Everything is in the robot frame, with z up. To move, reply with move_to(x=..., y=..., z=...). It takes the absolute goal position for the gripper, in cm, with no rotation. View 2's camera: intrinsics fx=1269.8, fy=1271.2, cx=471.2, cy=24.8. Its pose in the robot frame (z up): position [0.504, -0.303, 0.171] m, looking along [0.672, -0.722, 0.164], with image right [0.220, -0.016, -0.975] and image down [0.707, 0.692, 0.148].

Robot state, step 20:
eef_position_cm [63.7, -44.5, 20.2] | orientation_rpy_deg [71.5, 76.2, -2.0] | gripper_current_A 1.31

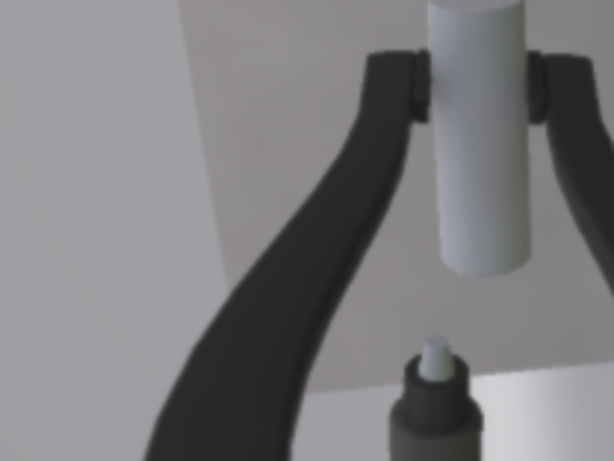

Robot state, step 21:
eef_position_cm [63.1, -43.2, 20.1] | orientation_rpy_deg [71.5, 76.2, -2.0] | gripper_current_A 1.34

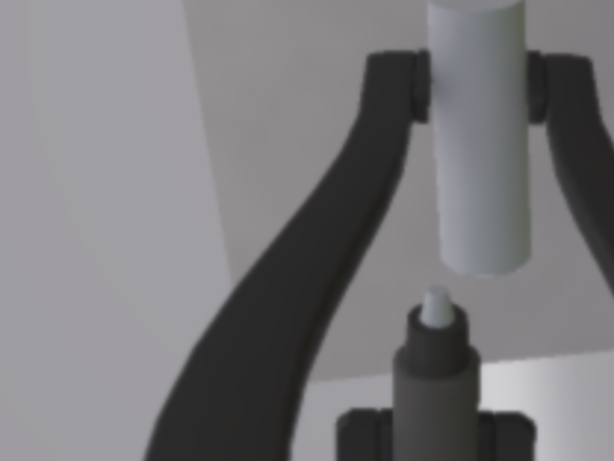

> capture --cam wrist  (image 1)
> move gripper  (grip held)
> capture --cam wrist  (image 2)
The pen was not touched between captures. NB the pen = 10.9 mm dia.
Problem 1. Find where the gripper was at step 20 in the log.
[63.7, -44.5, 20.2]

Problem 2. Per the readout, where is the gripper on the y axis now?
-43.2 cm

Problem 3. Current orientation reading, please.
[71.5, 76.2, -2.0]

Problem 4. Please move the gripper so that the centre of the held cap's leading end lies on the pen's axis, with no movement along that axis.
move_to(x=63.2, y=-43.9, z=20.9)
